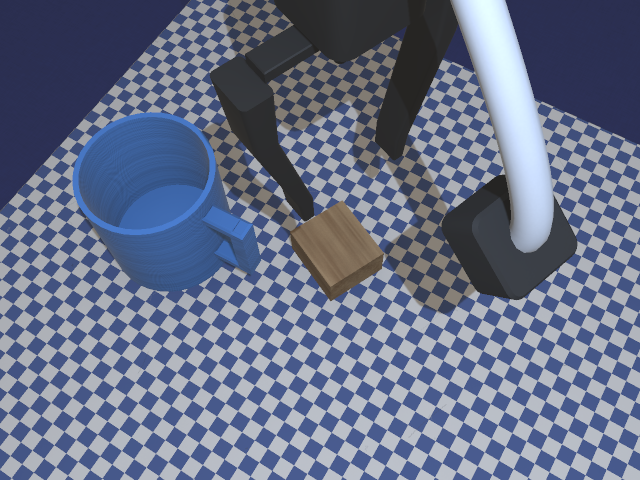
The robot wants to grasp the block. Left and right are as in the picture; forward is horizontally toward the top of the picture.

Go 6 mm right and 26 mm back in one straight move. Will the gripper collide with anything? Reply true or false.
false
